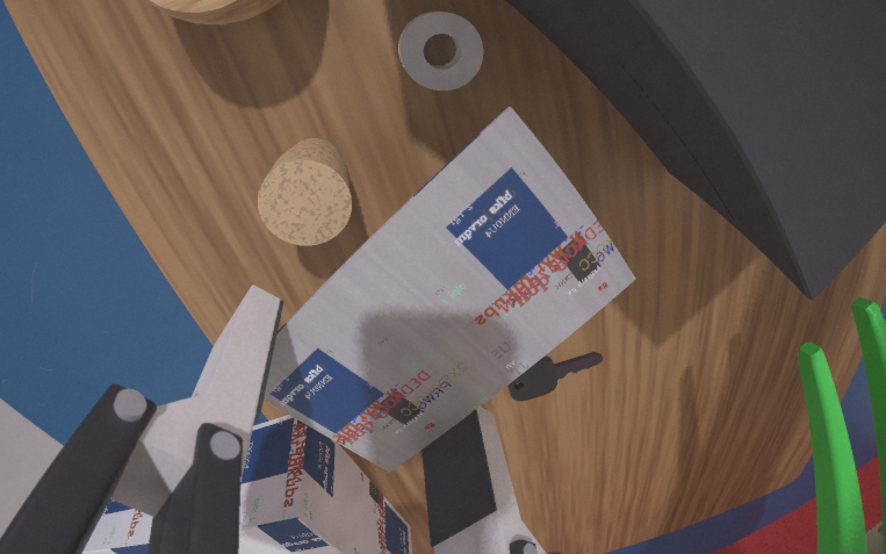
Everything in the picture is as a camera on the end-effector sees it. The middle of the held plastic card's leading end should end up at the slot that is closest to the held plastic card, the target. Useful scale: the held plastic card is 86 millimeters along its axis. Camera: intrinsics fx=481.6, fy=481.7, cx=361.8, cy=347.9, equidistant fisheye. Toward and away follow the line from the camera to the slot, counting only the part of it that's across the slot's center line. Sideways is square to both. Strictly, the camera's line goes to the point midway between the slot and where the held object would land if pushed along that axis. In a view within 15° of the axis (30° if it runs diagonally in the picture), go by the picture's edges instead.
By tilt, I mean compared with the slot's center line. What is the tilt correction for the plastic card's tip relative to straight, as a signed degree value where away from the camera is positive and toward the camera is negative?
-11°
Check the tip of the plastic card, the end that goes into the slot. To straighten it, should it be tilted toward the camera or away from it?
Toward the camera
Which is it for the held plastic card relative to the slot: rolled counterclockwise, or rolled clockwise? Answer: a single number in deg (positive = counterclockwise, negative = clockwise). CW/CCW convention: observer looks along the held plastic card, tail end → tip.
0
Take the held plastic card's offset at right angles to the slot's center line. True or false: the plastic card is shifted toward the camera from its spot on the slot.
True
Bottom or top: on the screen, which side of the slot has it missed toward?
top
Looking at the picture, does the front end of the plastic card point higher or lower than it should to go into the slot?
lower
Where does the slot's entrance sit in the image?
(685, 145)
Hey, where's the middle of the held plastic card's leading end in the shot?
(584, 201)
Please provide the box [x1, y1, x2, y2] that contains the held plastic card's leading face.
[513, 111, 634, 275]
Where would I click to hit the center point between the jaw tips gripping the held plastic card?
(362, 383)
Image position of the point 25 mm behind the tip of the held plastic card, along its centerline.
(500, 275)
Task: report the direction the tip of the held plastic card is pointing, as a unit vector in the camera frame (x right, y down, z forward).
[0.69, -0.62, -0.38]
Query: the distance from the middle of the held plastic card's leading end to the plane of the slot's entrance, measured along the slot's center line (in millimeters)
26.6
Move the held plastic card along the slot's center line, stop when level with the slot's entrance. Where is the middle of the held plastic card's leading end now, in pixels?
(665, 117)
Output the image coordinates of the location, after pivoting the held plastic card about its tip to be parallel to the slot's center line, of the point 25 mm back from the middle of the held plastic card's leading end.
(507, 277)
